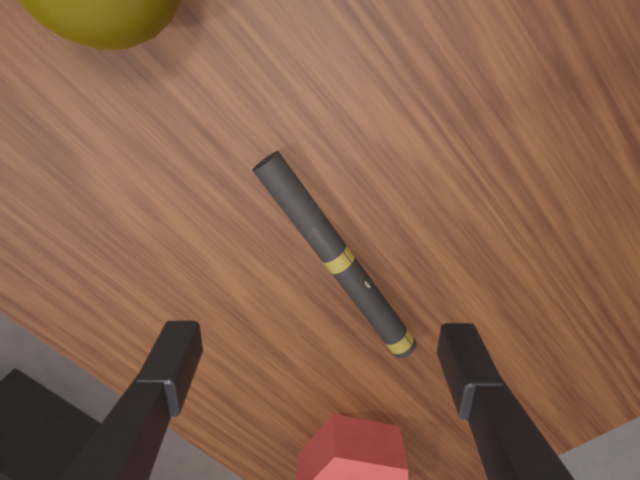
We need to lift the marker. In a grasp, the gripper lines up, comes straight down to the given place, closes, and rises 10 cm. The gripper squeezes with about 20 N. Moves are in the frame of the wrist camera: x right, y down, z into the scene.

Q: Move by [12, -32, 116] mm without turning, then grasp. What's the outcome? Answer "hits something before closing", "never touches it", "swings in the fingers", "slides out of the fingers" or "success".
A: success
